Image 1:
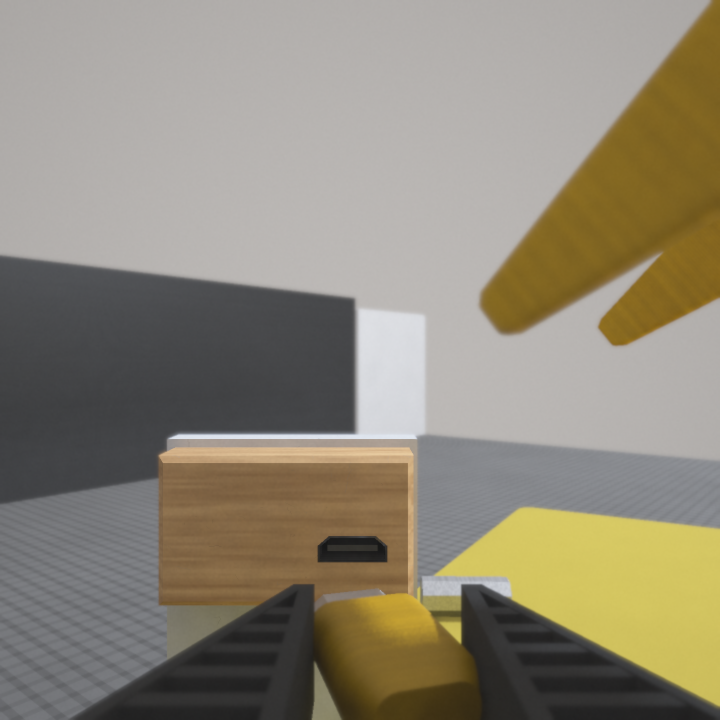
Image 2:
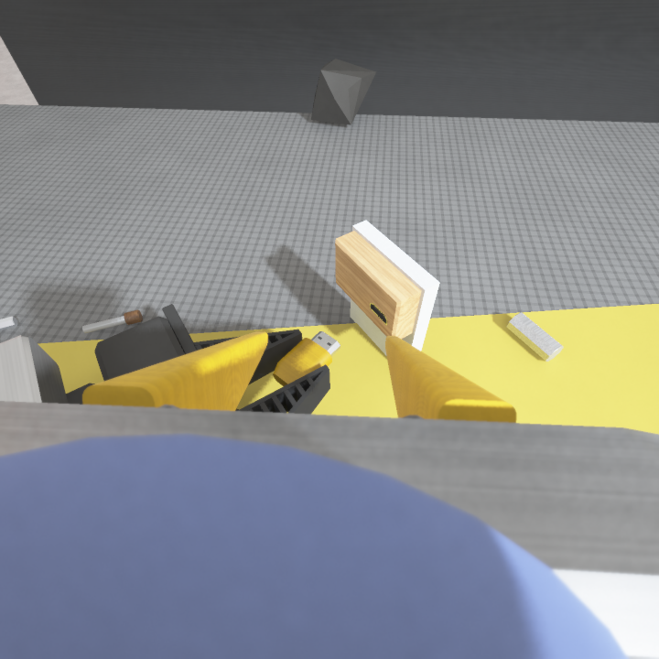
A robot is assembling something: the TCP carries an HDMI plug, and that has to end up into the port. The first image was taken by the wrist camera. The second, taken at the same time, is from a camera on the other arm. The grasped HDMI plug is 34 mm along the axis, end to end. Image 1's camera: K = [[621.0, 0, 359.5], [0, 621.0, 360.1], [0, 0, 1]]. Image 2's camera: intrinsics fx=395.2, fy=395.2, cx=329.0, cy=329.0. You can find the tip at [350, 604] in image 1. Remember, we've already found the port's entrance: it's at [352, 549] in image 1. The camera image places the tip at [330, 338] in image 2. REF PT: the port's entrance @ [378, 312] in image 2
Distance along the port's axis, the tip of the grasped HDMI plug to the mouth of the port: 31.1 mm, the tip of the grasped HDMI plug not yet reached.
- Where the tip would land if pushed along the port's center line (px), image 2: [378, 312]
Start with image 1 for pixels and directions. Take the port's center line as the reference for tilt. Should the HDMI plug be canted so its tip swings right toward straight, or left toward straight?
Right
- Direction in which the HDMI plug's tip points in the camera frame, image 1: [-0.29, -0.01, 0.96]
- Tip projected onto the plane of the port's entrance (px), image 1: [352, 549]
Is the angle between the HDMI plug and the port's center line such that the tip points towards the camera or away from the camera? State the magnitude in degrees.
0°
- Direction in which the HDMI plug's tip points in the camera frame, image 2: [0.65, -0.61, 0.45]
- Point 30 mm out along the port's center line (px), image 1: [350, 601]
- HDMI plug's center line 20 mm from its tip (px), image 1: [389, 659]
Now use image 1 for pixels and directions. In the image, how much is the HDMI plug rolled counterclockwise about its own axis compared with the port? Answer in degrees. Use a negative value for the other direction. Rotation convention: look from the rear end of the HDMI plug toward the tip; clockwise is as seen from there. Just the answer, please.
0
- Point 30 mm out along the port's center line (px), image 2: [331, 337]
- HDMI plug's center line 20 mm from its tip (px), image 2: [303, 363]
